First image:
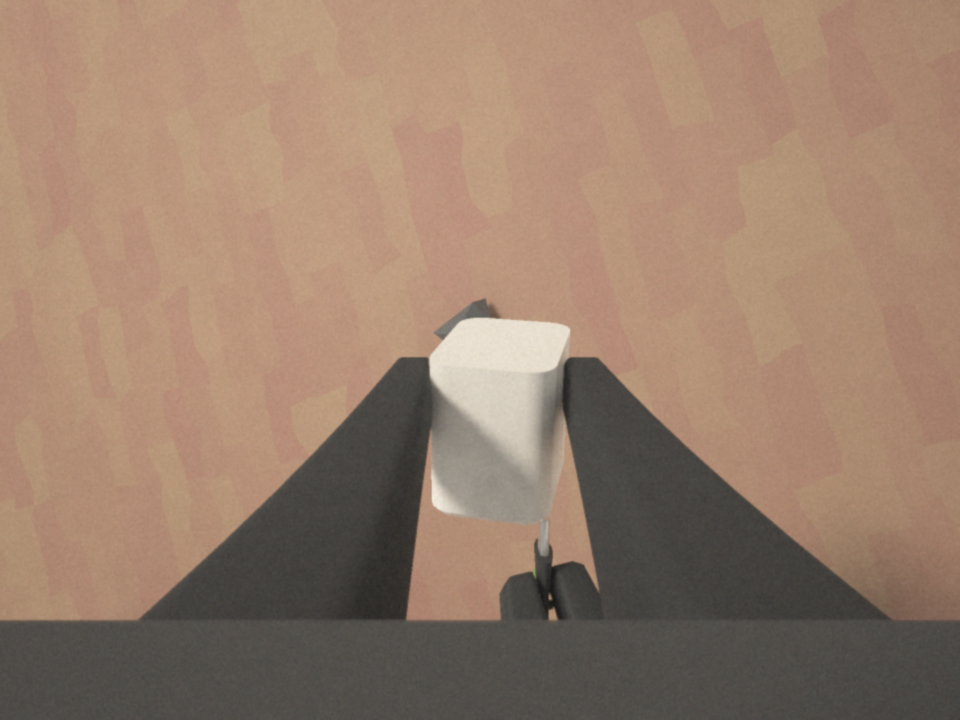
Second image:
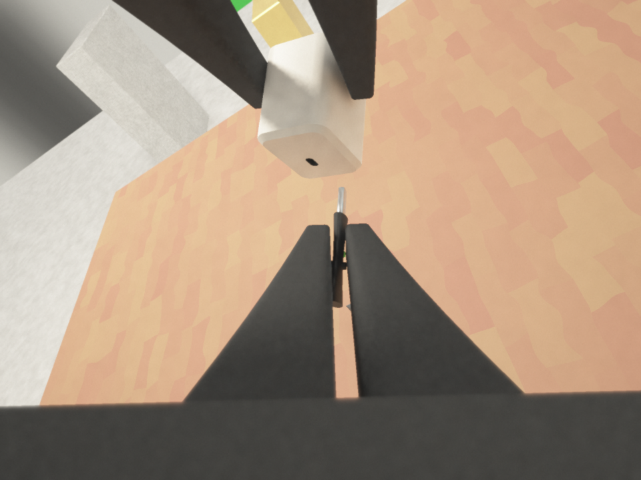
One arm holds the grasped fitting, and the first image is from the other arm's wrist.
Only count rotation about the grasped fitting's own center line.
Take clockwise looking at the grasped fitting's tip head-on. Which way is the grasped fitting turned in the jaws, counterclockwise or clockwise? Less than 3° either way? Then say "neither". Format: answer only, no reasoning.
Clockwise

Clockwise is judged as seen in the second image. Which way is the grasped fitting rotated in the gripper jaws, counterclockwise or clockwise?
Counterclockwise
